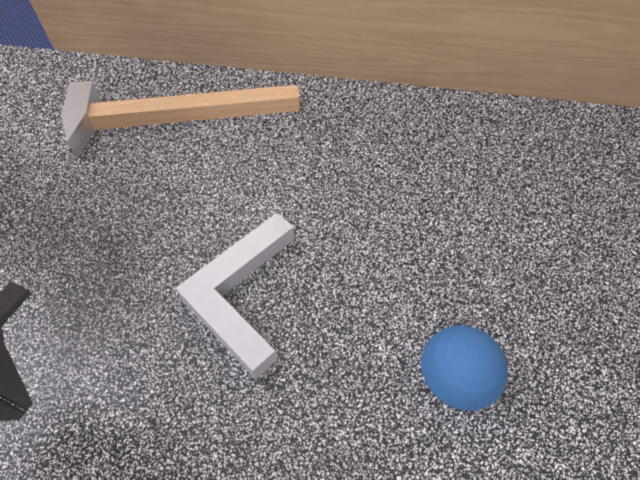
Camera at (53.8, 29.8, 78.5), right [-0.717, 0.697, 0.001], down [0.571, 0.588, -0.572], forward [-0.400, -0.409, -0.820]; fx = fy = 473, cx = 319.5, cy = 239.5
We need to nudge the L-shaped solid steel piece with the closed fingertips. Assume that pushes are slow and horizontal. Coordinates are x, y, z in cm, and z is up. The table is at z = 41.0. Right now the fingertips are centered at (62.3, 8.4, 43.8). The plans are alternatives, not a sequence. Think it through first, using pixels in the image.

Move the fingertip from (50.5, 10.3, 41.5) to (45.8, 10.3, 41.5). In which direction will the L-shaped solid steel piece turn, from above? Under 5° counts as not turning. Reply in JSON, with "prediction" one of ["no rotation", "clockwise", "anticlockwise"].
Center of mass: (236, 289)
Path: (185, 334) to (229, 299)
Looking along the push, its line passes 0.1 cm right of the center of mass.
That leaves almost no lever to turn it.
Answer: {"prediction": "no rotation"}

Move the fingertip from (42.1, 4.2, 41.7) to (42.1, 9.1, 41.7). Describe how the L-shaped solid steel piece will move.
Center of mass: (236, 289)
Path: (220, 233) to (253, 264)
Looking along the push, its line passes 2.8 cm left of the center of mass.
Pushing on the left turns it clockwise.
Answer: It slides, and turns clockwise by about 15° (seen from above).

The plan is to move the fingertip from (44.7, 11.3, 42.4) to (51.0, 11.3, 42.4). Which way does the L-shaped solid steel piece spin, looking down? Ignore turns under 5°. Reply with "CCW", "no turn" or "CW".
Center of mass: (236, 289)
Path: (245, 293) to (184, 342)
Looking along the push, its line passes 1.0 cm left of the center of mass.
Pushing on the left turns it clockwise.
Answer: CW

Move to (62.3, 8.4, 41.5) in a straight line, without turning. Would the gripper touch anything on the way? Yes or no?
Path of the gripper's tip: (24, 410) to (39, 418)
Height above the table: 2.8 cm to 0.5 cm
Nothing is in the way.
Answer: No

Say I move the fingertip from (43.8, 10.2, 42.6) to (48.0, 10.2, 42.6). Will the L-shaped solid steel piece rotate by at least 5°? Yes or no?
Center of mass: (236, 289)
Path: (245, 278) to (206, 309)
The line of the push goes through the center of mass.
That leaves almost no lever to turn it.
Answer: No
